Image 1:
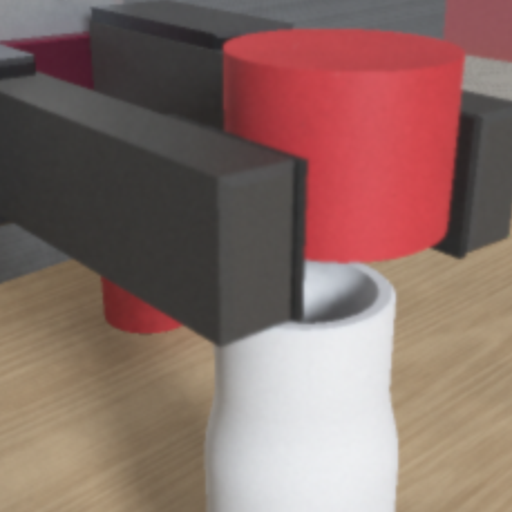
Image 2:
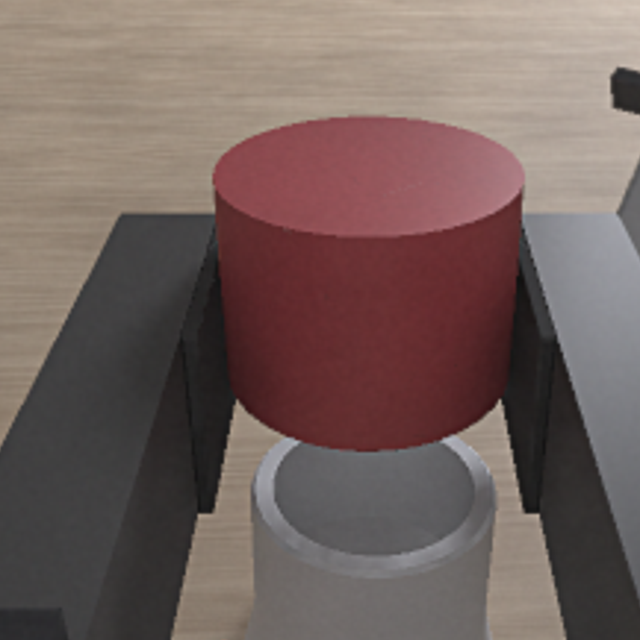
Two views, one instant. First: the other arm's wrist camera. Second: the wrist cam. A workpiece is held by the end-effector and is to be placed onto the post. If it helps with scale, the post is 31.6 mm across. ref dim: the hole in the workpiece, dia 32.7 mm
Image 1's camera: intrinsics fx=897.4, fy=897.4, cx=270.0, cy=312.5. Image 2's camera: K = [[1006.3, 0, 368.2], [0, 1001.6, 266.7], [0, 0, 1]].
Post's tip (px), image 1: x=303, y=288
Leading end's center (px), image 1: x=335, y=220
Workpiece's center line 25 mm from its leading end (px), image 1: x=342, y=62
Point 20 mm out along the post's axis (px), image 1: x=305, y=177
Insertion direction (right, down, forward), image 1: [0.00, 0.89, 0.46]
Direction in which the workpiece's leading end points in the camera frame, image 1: [-0.01, 0.90, 0.44]
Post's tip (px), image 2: x=373, y=483
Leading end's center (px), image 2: x=368, y=365
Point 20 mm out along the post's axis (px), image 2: x=378, y=352
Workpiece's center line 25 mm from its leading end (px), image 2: x=368, y=185
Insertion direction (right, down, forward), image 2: [-0.02, 0.88, 0.47]
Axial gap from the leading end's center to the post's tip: 14.0 mm
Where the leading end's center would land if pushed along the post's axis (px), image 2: x=366, y=452
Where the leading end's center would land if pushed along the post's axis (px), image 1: x=332, y=299
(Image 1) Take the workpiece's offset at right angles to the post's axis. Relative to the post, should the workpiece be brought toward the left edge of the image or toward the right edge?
It should be brought toward the left edge.
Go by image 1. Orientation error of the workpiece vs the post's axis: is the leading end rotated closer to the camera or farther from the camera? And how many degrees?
Closer, 1 degree
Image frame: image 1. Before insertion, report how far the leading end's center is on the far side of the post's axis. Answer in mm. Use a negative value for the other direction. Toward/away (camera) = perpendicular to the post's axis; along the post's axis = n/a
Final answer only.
-3.8
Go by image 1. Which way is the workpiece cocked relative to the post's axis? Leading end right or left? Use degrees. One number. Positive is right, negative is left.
-1
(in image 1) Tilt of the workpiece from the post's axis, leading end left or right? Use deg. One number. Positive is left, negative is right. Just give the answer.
1
